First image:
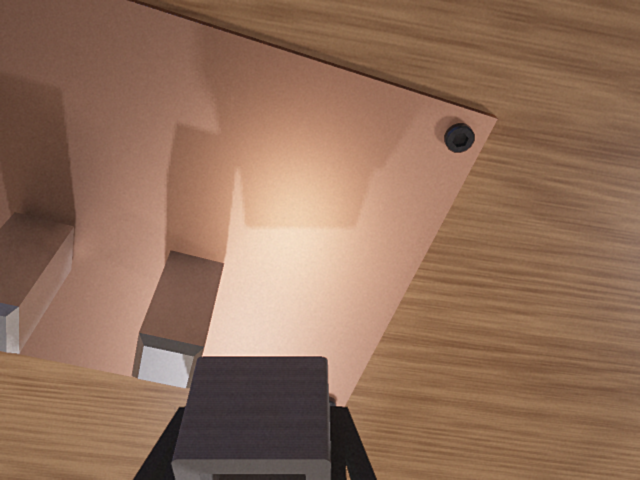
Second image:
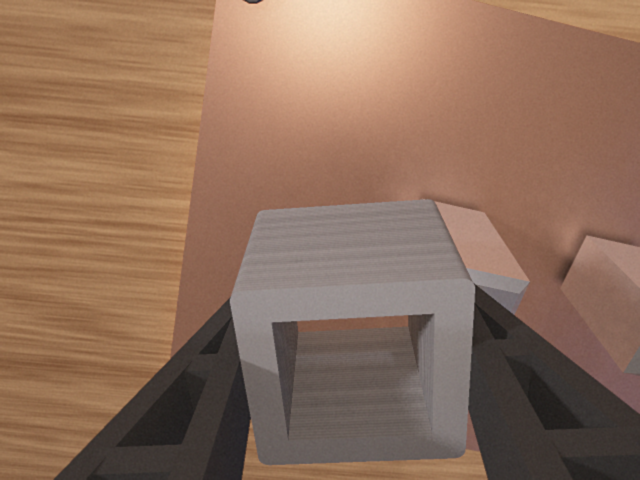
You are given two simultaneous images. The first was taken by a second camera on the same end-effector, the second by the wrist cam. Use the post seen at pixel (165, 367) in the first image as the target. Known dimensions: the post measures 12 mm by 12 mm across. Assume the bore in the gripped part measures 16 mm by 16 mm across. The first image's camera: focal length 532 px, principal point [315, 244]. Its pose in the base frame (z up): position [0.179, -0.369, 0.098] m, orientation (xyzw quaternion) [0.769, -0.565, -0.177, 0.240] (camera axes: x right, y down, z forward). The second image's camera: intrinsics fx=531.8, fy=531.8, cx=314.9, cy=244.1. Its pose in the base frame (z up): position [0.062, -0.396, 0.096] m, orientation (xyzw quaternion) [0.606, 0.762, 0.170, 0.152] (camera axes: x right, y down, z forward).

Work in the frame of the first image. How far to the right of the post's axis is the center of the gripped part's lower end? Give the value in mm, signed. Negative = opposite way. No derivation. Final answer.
19
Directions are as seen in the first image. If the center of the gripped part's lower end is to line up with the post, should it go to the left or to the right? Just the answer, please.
Left
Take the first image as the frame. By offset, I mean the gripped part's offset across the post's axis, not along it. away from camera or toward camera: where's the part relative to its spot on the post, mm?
away from camera, 3 mm
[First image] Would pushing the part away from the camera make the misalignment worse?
Yes
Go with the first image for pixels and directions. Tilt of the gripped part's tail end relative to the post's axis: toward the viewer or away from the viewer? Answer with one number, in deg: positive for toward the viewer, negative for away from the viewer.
0
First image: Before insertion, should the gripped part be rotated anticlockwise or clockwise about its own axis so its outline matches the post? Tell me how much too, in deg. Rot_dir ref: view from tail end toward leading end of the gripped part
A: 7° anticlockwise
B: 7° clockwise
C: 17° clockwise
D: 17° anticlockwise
C
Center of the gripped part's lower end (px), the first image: [265, 398]
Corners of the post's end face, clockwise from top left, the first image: [143, 346], [193, 356], [185, 388], [137, 378]
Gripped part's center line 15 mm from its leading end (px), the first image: [258, 470]
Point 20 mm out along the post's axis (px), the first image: [135, 466]
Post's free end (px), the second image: [478, 313]
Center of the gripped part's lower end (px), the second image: [350, 281]
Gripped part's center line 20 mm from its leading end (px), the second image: [355, 377]
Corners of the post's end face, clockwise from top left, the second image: [459, 280], [519, 293], [496, 343], [438, 331]
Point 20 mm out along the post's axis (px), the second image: [522, 413]
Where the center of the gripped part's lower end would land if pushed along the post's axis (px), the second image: [349, 277]
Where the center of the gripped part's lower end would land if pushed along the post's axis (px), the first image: [266, 393]
